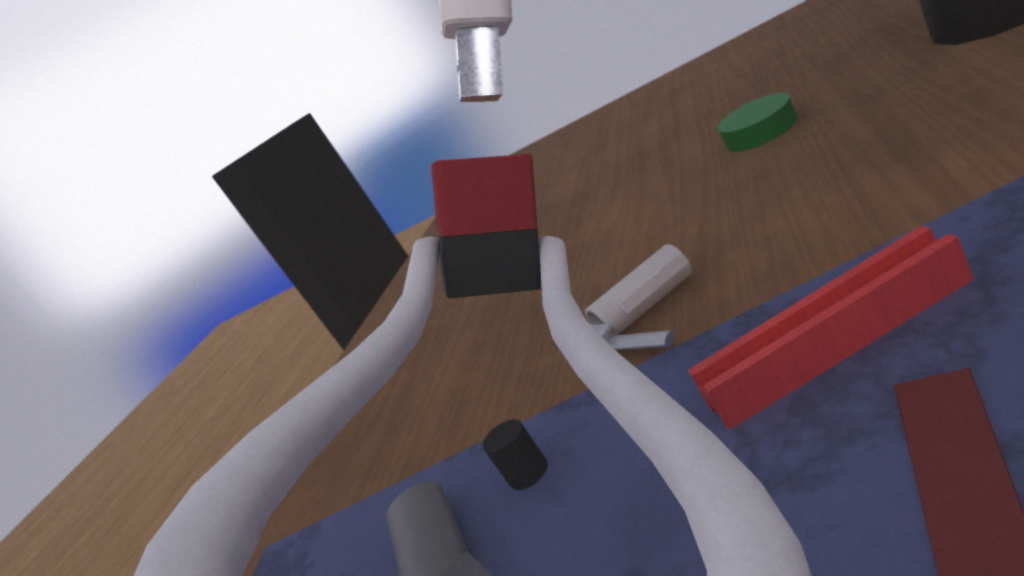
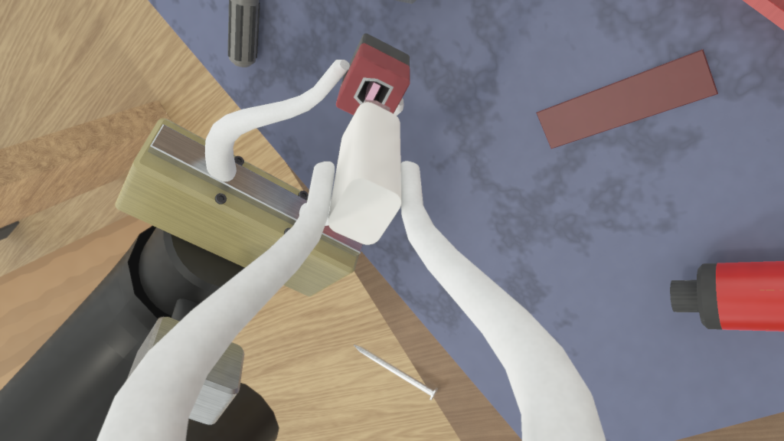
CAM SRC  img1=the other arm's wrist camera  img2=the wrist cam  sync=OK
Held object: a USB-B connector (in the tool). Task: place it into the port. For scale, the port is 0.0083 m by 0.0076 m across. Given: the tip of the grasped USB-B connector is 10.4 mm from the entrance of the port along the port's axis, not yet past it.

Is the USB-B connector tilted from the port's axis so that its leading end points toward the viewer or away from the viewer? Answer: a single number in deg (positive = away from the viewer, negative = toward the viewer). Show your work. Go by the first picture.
Leading end at (480, 99)
10 mm back along its center line: (476, 42)
If it were straight, that would be at (476, 42)
The difference has a component of 0.1 px away from the viewer
At about 1.02 px/mm, that's 0.1 / 1.02 = 0.1 mm
Its tail end leans asin(0.1 / 10) = 1° that way, so its leading end points toward the viewer
Answer: -1
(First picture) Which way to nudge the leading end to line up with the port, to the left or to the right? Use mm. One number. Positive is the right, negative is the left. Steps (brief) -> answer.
Leading end at (480, 99), port at (479, 158)
Gap along the axis ≈ 10.4 mm
Pushed straight in, it lands at (485, 158)
Its miss has a component of 6.5 px to the right
Scale that way ≈ 5.46 px/mm
Offset = 6.5 / 5.46 = 1.2 mm
Answer: -1.2
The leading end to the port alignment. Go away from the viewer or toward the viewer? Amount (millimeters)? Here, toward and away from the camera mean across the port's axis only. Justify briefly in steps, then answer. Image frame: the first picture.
The first picture: leading end at (480, 99), port at (479, 158)
The second picture: leading end at (372, 113), port at (372, 94)
Let g be the gap along the axis, d the offset away from the first picture's camera, and s the offset to the right in the first picture
s ≈ 1.2 mm
In the first picture it looks 10.5 mm out along the axis: 1.0 g - 0.02 d = 10.5
In the second picture it looks 5.2 mm out along the axis: 0.37 g - 0.84 d + 0.39 s = 5.2
Solving: g = 10.5 mm, d = -1.0 mm
Answer: Away, 1.0 mm
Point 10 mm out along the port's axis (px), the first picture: (474, 103)
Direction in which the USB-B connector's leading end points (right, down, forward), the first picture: [0.06, 0.99, 0.14]
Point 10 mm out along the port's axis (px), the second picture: (370, 107)
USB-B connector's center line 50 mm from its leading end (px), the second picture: (364, 207)
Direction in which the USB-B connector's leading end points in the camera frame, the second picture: [-0.01, -0.56, 0.83]
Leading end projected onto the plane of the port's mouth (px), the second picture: (373, 99)
